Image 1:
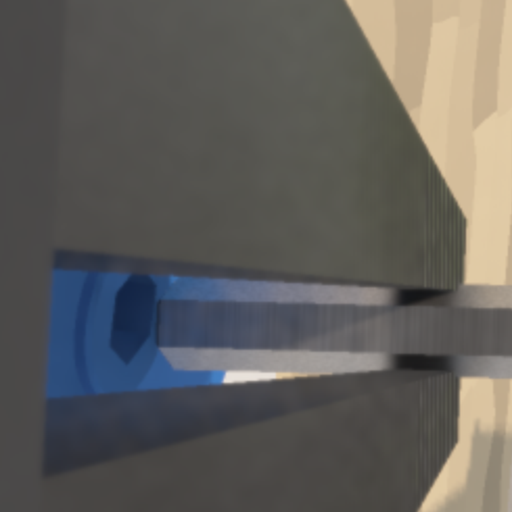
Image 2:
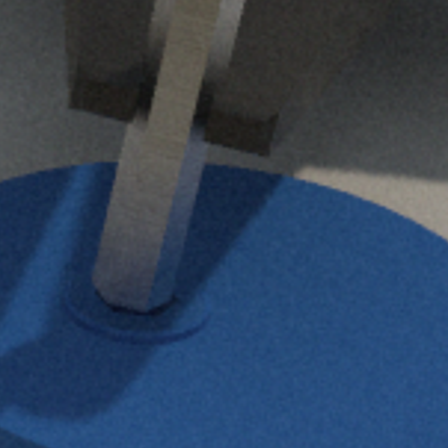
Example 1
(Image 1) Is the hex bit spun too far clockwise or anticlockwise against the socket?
clockwise

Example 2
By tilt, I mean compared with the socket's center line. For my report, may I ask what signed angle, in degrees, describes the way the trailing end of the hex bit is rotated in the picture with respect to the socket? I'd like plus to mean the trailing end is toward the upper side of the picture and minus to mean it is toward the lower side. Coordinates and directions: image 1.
+7°

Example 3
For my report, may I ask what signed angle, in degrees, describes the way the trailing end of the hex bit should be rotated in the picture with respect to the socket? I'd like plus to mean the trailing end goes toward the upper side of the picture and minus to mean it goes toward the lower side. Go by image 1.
-7°

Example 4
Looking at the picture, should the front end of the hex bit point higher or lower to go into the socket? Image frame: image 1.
higher

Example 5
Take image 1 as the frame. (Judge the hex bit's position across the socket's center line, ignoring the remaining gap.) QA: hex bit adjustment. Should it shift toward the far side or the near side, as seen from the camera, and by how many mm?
Near side, 3.3 mm
